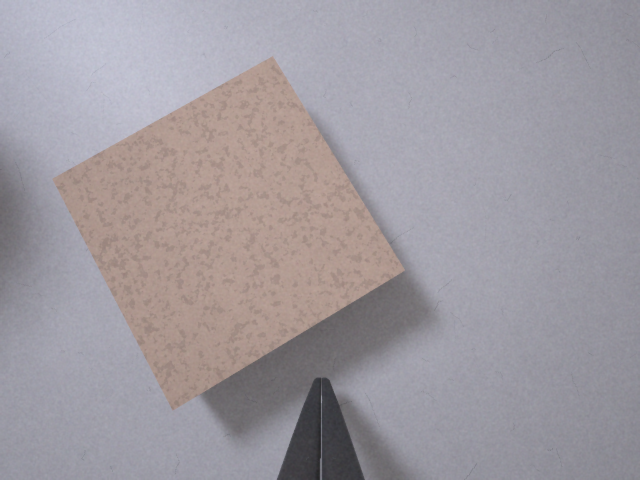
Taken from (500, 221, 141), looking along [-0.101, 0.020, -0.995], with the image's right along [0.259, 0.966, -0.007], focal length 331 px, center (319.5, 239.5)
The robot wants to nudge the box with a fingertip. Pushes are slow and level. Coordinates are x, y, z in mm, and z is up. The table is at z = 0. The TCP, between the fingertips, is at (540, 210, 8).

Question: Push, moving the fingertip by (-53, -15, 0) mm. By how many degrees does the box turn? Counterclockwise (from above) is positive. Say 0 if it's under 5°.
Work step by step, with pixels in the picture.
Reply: The push goes from (321, 381) to (250, 258).
In the picture, it goes mostly up.
The center of mass is at (233, 227).
The push's line passes through the center of mass.
Pushing up, through the center of mass, slides it with almost no turn.
Answer: 0

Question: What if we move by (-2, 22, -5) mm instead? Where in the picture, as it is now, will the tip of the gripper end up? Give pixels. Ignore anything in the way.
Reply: (372, 359)
